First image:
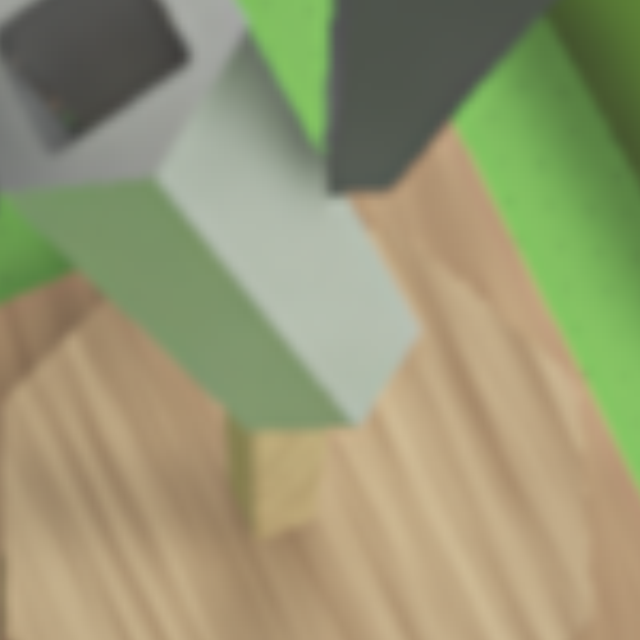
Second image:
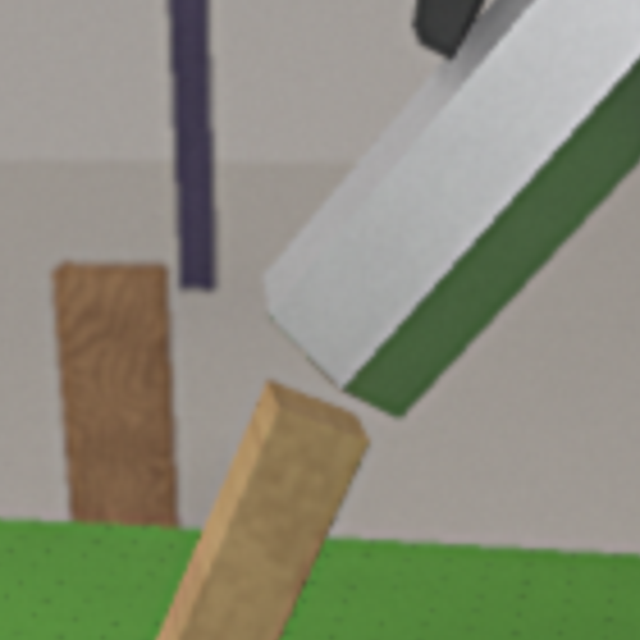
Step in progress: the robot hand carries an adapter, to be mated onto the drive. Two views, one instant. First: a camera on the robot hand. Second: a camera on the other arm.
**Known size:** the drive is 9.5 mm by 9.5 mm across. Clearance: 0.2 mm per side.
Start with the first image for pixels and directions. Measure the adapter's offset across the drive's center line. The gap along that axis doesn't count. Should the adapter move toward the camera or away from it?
away
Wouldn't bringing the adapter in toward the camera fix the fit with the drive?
No
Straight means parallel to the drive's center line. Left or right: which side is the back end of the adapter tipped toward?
Left
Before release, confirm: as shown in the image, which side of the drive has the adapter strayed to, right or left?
Right
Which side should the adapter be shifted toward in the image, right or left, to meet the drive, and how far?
Left, 3 mm
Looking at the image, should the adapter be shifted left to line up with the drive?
Yes
